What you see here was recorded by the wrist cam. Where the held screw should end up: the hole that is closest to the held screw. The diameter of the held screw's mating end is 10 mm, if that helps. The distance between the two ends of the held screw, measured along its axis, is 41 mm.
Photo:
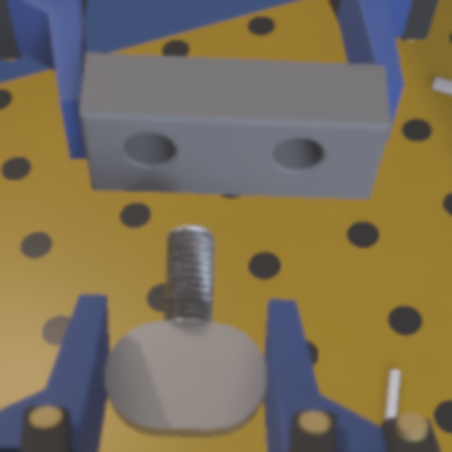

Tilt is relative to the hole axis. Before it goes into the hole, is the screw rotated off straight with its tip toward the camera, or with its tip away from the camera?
It's rotated with its tip toward the camera.

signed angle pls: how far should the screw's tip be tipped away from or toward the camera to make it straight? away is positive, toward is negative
+6°

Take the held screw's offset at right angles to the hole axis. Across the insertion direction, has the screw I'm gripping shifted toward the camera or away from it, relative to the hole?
It has shifted toward the camera.

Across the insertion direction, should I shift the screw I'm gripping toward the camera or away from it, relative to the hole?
I should shift it away from the camera.

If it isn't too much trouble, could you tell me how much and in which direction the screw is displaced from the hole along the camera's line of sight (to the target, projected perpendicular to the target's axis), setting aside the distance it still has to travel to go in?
3 mm toward the camera

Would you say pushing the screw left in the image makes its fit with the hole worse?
No

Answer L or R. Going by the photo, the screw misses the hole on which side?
R
